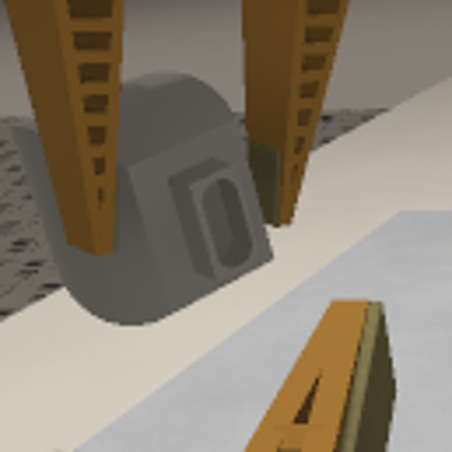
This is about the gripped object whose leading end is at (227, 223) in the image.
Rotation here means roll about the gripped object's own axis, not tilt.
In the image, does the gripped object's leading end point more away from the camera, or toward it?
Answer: Toward

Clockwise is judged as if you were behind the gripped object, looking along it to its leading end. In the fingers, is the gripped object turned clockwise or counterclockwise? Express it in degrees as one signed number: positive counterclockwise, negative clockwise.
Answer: -18
